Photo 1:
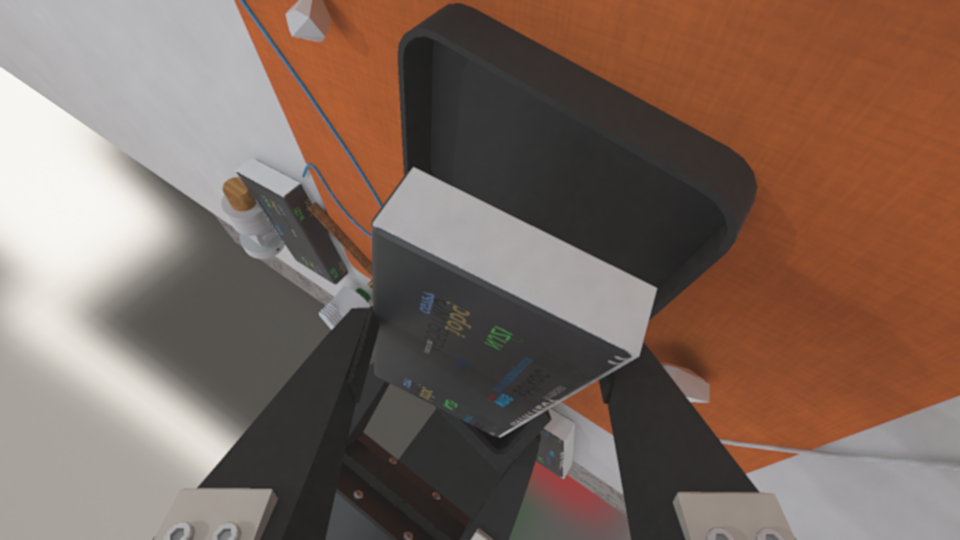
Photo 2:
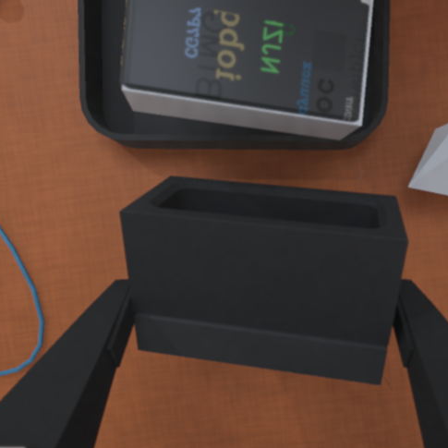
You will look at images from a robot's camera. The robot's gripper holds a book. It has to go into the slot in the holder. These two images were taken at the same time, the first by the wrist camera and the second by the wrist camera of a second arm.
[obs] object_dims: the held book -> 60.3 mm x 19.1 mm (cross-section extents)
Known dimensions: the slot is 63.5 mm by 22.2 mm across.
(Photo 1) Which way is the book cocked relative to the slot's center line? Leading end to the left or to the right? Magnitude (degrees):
16.3° left
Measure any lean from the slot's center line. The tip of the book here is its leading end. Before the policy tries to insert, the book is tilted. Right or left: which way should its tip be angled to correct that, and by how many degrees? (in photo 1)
Right, 16.3 degrees
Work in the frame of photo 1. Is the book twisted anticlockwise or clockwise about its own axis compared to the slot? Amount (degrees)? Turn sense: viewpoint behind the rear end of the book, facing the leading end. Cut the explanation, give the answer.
18.7° anticlockwise
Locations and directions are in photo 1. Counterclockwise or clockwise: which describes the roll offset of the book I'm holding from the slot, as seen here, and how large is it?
Counterclockwise, 18.7°.
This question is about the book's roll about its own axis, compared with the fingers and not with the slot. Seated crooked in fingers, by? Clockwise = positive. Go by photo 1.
+23.3°
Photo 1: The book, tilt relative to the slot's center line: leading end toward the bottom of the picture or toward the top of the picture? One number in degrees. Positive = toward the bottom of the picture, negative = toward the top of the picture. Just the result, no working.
18.5
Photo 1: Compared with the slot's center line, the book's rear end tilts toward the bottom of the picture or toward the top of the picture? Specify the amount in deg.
18.5° up
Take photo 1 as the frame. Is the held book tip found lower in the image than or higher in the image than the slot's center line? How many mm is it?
3 mm higher
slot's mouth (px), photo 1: (468, 388)
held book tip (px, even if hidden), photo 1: (445, 386)
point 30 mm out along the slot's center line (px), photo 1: (460, 396)
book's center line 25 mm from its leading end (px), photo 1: (453, 371)
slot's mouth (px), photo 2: (269, 202)
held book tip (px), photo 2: (242, 117)
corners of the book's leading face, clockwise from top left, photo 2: (119, 89), (359, 125), (338, 139), (131, 110)
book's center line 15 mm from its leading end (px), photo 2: (247, 61)
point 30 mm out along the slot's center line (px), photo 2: (273, 94)
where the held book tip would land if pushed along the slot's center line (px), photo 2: (242, 202)
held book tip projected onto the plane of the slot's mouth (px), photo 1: (453, 381)
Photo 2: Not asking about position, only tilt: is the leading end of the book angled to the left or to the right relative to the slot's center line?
left
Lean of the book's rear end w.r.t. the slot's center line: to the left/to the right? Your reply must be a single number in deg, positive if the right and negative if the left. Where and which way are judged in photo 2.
4.0
